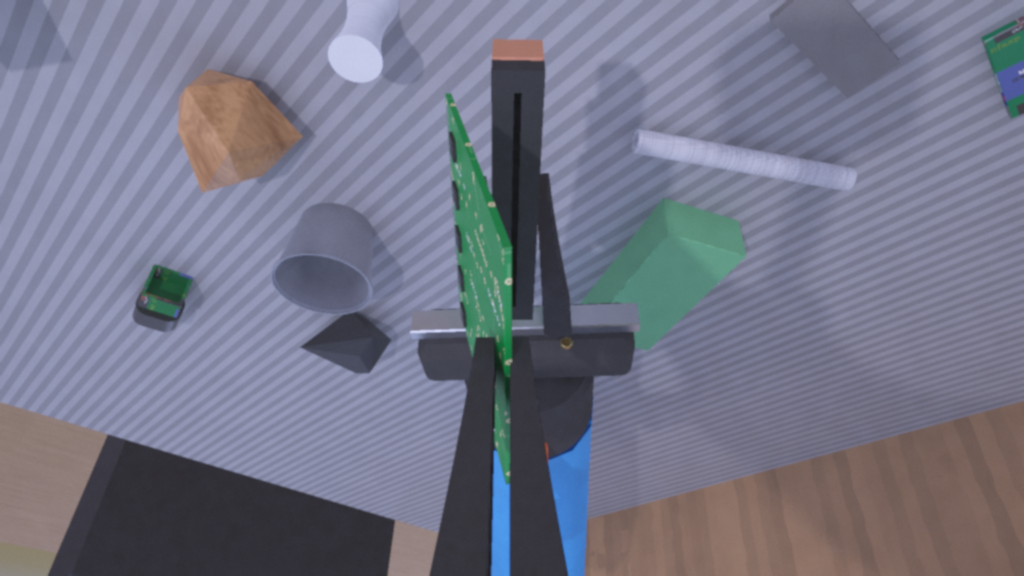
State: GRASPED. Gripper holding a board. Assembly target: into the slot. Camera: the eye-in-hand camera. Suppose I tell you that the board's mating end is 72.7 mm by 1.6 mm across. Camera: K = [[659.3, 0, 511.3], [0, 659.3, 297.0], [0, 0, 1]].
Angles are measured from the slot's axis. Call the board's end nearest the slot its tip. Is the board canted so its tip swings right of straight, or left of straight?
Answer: Left
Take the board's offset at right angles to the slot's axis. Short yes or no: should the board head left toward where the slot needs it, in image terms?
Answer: No
